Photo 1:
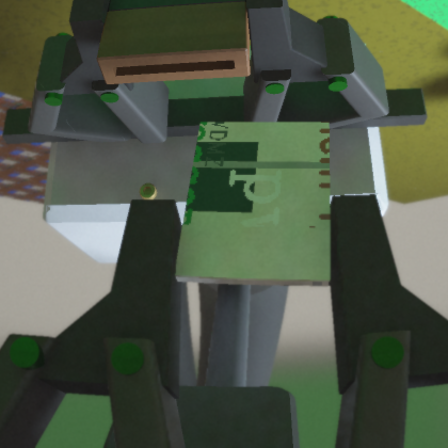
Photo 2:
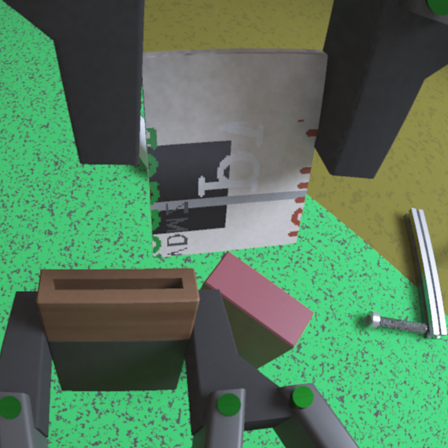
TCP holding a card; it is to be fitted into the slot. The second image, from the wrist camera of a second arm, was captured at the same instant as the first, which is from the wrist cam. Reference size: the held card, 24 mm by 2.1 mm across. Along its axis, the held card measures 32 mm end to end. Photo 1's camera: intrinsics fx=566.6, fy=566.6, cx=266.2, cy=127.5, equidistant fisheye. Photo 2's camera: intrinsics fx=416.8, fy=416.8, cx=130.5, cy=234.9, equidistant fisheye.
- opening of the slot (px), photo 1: [173, 68]
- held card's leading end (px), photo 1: [264, 125]
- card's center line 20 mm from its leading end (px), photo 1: [256, 216]
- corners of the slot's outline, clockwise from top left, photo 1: [112, 67], [234, 60], [235, 68], [115, 76]
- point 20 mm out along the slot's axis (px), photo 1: [165, 152]
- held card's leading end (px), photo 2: [225, 247]
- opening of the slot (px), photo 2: [117, 284]
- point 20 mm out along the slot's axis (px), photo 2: [117, 201]
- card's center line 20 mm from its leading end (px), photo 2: [234, 135]
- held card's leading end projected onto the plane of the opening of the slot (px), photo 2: [213, 294]
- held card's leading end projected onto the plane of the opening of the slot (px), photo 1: [262, 73]

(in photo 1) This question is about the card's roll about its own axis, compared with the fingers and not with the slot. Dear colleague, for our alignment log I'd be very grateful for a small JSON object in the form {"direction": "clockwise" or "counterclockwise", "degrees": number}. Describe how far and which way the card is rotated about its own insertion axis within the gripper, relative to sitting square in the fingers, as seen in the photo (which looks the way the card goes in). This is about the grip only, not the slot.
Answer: {"direction": "counterclockwise", "degrees": 4}

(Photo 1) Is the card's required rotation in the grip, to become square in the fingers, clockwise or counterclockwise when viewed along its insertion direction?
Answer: Clockwise

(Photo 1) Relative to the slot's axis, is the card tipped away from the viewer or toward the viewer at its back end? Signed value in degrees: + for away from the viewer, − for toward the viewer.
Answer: -4

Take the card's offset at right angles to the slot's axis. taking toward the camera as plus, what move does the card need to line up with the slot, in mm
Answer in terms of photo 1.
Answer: +0.8 mm

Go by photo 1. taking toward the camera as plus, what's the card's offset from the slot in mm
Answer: -0.8 mm

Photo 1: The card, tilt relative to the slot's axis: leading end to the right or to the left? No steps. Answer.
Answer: right

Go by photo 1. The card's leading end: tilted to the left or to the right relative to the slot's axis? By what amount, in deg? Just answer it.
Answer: 6° right

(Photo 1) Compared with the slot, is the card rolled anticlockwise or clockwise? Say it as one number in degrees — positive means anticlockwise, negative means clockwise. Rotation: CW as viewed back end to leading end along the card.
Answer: 2

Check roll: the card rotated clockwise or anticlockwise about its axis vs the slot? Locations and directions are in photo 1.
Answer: anticlockwise

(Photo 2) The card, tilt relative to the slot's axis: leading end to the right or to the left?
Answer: right

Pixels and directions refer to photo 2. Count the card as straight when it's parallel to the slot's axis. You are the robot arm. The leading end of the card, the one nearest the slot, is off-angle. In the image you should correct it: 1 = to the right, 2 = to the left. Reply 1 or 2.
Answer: 2
